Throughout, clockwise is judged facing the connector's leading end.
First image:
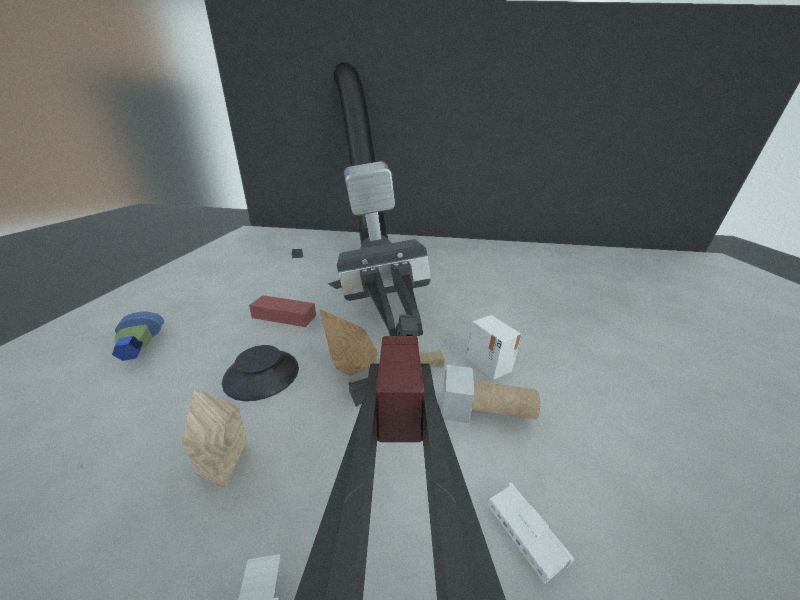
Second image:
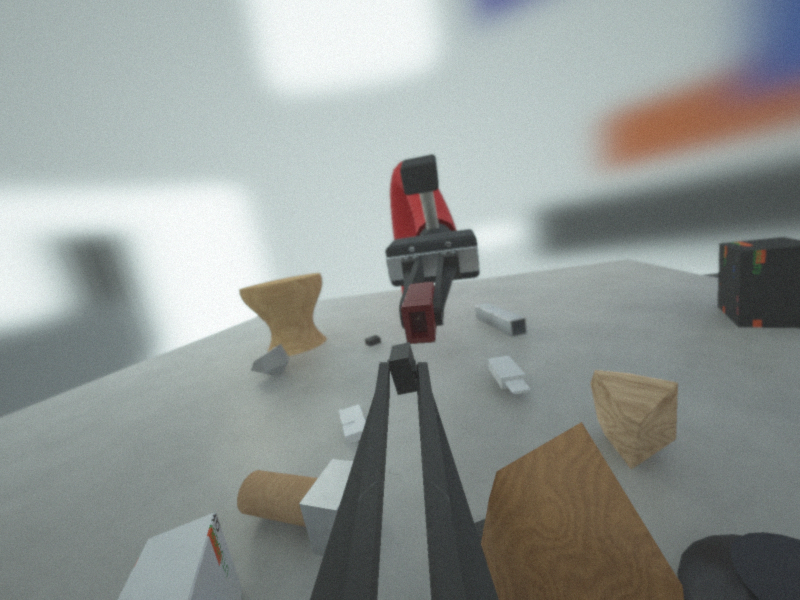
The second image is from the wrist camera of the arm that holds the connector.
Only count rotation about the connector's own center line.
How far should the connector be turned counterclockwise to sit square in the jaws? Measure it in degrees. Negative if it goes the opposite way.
15
